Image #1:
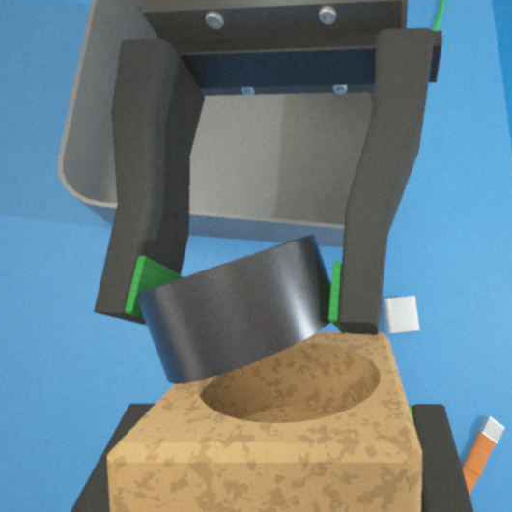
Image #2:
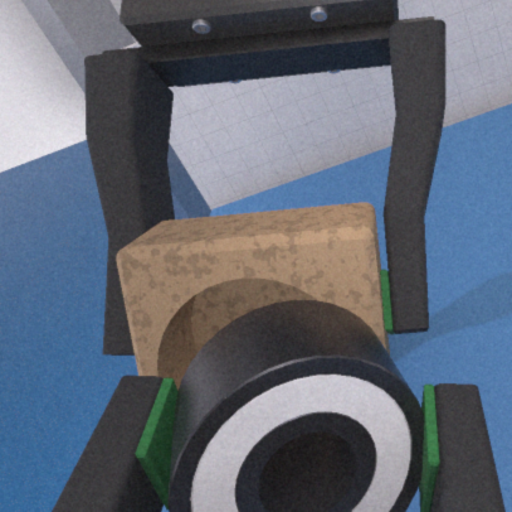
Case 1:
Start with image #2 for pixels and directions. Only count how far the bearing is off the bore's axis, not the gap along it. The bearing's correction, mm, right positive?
-8.5 mm
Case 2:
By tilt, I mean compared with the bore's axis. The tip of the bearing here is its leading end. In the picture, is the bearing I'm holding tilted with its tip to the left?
Yes
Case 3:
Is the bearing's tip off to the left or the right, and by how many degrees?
The left, 19°
